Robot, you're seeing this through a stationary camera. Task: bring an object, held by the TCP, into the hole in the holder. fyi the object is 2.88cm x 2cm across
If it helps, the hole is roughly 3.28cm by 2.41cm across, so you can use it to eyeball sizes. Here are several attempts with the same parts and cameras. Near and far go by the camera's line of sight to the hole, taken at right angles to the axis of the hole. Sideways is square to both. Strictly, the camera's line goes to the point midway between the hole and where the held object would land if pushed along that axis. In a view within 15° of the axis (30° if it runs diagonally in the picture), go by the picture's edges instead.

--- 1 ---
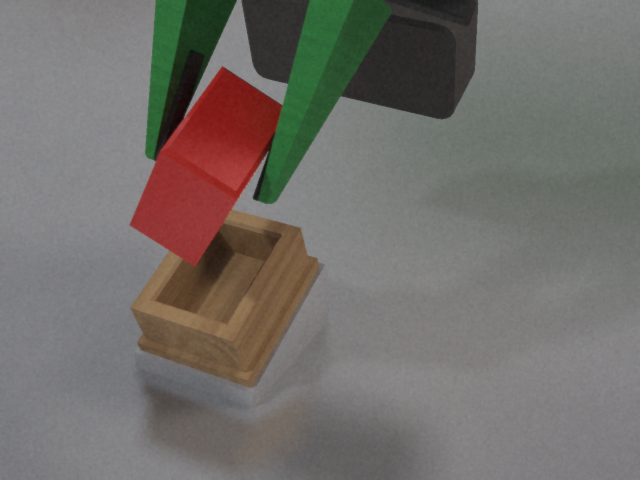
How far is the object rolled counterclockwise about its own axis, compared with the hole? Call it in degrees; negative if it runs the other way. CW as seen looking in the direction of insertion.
0.0
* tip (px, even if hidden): [188, 207]
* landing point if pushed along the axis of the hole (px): [212, 272]

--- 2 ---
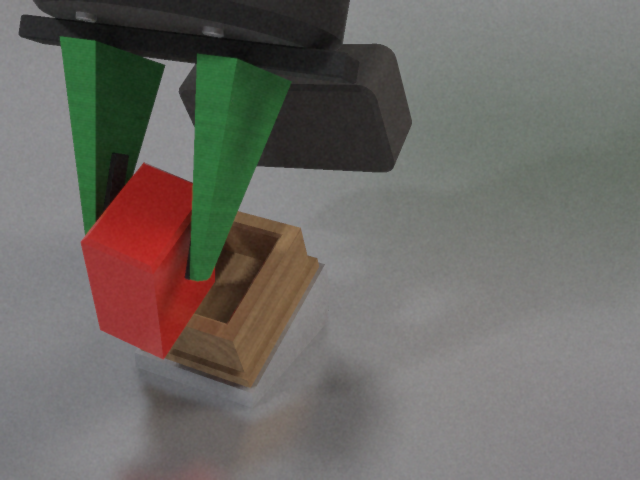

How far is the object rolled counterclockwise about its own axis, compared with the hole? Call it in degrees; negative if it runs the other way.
-0.1
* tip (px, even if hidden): [159, 307]
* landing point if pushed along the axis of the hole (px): [161, 312]

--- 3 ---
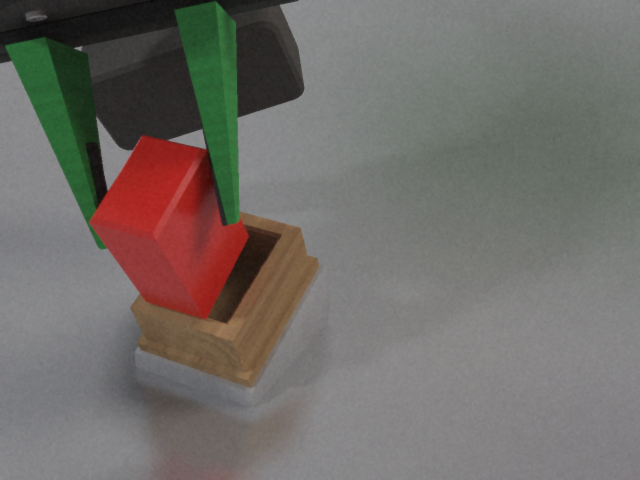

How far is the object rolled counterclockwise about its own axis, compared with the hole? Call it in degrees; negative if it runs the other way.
1.1
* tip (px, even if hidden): [199, 270]
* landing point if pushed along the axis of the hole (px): [200, 275]

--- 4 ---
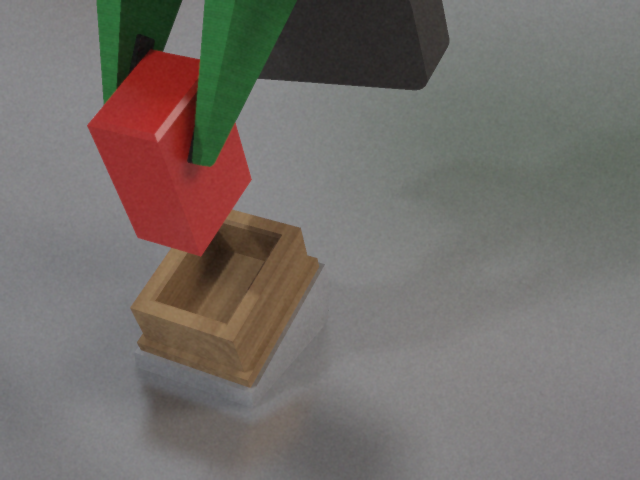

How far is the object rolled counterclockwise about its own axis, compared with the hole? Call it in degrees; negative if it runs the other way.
0.0
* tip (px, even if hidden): [196, 211]
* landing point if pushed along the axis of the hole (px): [217, 267]

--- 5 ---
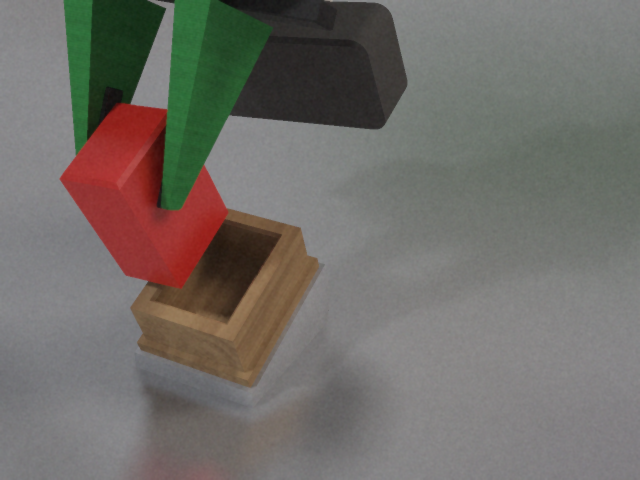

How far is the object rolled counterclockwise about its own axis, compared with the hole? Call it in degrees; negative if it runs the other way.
0.0
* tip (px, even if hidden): [179, 246]
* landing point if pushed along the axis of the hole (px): [184, 258]

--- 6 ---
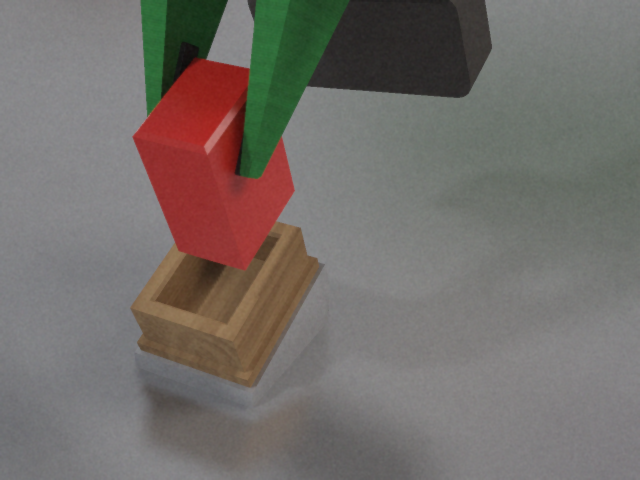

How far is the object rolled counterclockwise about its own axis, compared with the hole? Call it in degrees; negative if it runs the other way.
0.0
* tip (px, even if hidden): [238, 223]
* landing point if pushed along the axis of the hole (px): [257, 283]

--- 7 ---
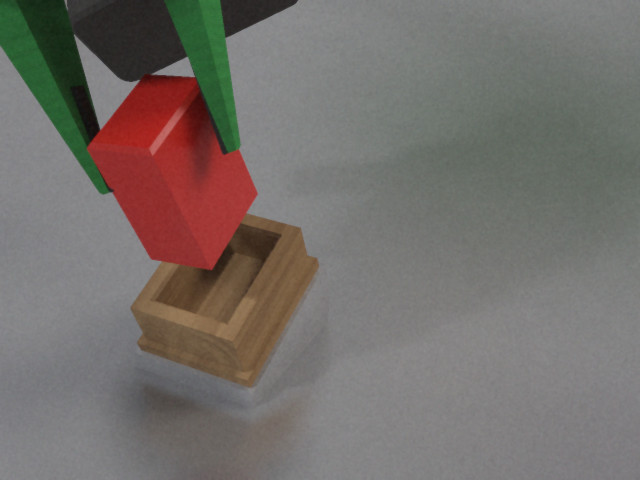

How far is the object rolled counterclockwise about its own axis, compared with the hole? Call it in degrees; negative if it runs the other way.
2.0
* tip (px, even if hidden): [206, 229]
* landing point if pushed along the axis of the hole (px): [220, 266]

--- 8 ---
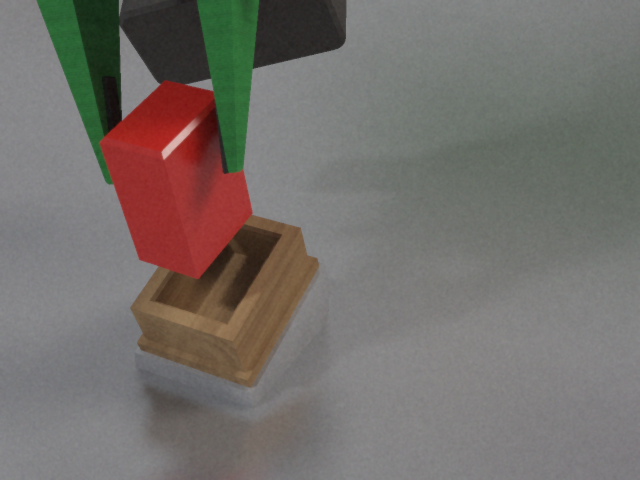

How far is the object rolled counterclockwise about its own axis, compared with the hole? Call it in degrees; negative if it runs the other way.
-2.3
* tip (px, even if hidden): [197, 239]
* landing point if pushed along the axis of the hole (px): [207, 264]
